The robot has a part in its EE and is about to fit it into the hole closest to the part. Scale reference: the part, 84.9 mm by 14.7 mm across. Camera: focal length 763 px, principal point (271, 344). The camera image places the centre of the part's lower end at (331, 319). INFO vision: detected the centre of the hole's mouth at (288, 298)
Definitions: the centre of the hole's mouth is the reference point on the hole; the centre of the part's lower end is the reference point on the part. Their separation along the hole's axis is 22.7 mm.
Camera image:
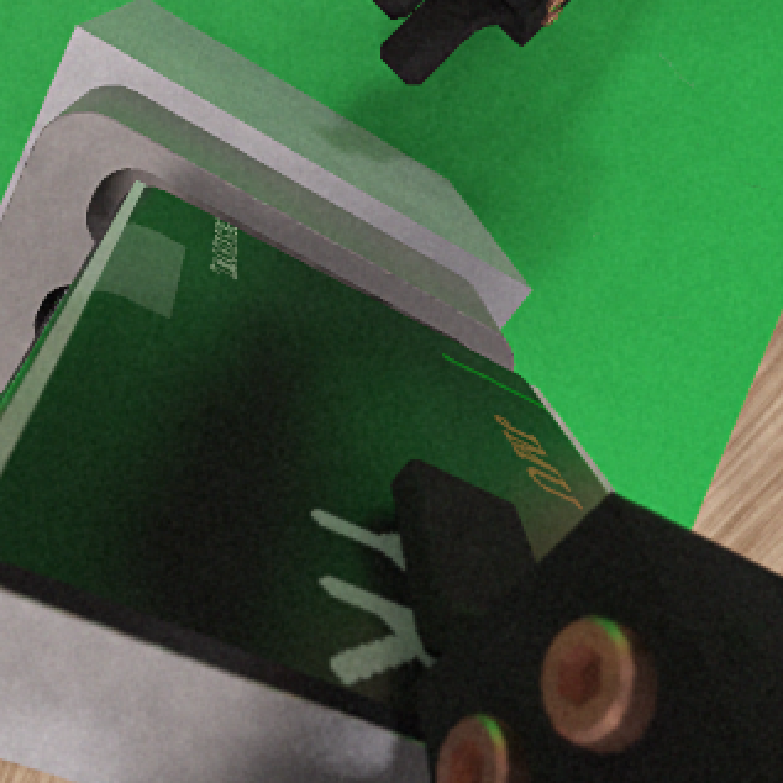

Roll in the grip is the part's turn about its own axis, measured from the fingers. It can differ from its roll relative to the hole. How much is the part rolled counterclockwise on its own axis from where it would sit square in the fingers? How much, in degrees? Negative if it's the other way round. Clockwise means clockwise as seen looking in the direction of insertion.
0
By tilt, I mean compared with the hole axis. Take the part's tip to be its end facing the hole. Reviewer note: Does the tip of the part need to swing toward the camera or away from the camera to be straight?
The tip needs to swing 3° toward the camera.
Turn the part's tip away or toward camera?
toward
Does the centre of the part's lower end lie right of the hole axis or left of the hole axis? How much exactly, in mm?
Right, 7.8 mm
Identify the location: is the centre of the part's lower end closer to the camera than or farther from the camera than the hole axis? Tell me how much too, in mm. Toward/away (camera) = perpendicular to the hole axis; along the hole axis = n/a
Closer, 5.1 mm
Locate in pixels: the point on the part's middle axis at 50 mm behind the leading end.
(374, 478)
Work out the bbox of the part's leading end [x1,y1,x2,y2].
[113, 194, 524, 426]
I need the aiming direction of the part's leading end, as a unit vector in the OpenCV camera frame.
[-0.04, -0.42, 0.91]
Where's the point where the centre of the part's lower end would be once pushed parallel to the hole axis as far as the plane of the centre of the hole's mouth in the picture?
(322, 271)
